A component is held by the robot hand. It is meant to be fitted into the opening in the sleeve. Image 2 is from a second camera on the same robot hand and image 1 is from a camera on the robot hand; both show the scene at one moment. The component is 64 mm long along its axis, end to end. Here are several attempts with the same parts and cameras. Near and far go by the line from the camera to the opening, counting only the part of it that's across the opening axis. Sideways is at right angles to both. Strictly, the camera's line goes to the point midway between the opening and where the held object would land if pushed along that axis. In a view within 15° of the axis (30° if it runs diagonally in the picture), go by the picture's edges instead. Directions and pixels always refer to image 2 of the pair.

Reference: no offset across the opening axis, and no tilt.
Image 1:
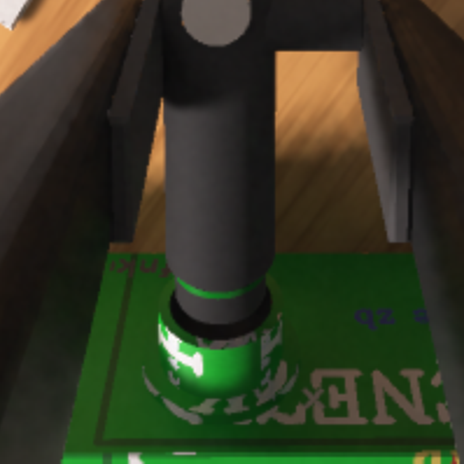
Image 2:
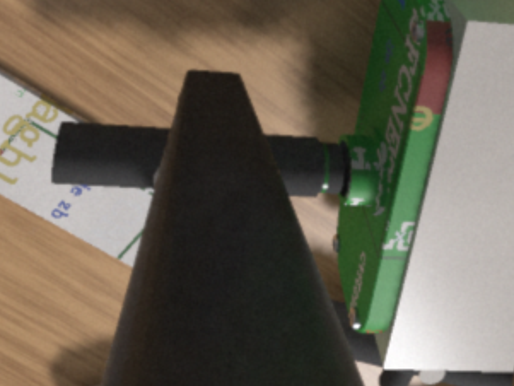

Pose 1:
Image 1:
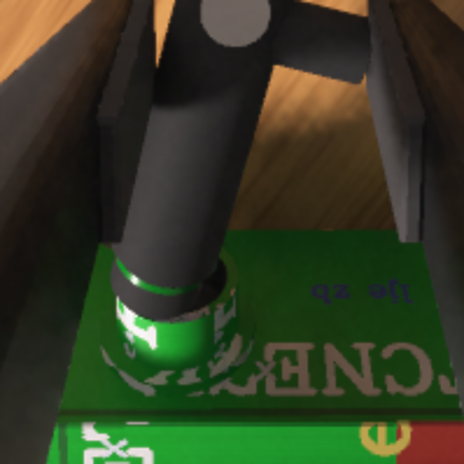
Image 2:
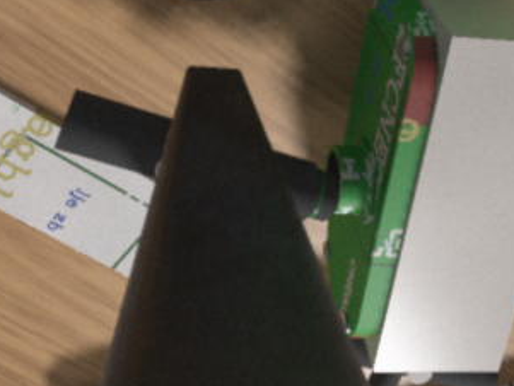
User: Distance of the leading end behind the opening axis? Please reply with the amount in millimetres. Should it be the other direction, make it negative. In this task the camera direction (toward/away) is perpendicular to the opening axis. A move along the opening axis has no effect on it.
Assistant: -0.9
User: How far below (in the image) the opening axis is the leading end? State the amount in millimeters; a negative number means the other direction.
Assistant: 4.1
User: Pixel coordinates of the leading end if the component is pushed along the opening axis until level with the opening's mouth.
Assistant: (334, 197)
